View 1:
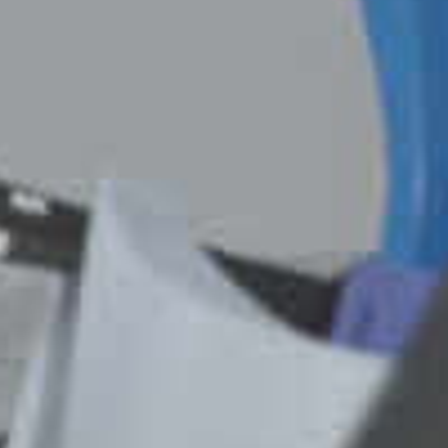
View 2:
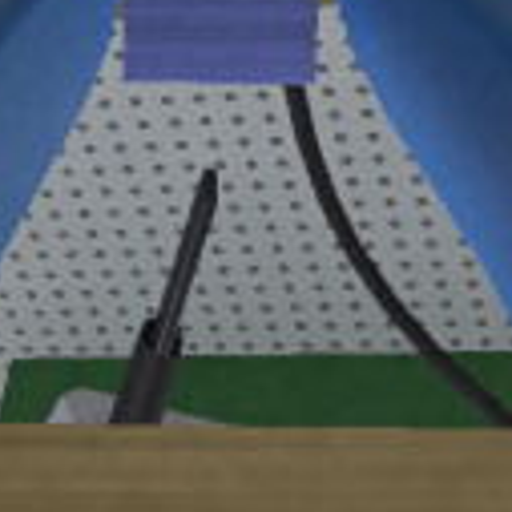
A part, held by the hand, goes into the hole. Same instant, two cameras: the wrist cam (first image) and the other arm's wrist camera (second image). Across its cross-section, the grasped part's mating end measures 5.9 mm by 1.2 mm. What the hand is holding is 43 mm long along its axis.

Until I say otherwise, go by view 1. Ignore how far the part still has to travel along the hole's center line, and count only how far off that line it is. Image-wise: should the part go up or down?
Down

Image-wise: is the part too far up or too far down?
Too far up

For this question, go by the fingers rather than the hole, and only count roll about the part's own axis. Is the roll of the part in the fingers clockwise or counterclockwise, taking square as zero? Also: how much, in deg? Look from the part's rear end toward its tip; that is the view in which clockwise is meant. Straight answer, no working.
Counterclockwise, 21 deg

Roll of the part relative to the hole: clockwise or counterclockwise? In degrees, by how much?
Counterclockwise, 1 deg

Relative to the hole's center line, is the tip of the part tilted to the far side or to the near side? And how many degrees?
Near side, 16 deg

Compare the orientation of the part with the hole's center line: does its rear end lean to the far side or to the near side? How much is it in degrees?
Far side, 16 deg

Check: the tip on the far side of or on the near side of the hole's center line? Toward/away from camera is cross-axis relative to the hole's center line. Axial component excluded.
Near side

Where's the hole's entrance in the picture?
(361, 330)

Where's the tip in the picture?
(317, 301)

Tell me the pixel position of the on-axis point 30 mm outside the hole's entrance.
(179, 281)

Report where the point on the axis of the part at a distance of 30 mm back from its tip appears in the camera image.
(85, 242)

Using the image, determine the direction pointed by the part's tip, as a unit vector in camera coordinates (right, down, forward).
[0.92, 0.24, 0.31]

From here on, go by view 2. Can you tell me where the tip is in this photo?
(211, 183)

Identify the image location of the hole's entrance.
(188, 43)

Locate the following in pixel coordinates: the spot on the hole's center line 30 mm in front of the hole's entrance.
(180, 406)

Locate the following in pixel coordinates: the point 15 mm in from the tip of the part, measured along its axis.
(155, 357)

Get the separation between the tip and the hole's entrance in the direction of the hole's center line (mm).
10.5 mm

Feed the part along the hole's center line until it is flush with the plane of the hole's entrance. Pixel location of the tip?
(214, 52)

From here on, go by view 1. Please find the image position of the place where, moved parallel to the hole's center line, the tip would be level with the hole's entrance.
(377, 318)

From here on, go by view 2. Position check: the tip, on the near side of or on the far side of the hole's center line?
Near side

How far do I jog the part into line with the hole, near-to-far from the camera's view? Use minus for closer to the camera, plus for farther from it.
+1.8 mm
